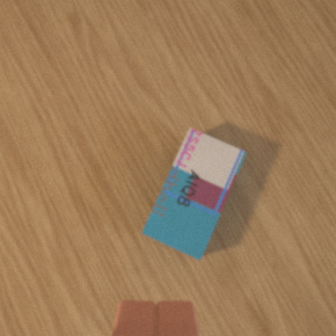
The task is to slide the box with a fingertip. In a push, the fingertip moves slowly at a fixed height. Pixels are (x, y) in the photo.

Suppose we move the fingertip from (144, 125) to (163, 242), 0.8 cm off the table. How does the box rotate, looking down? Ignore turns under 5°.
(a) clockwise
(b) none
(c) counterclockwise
c
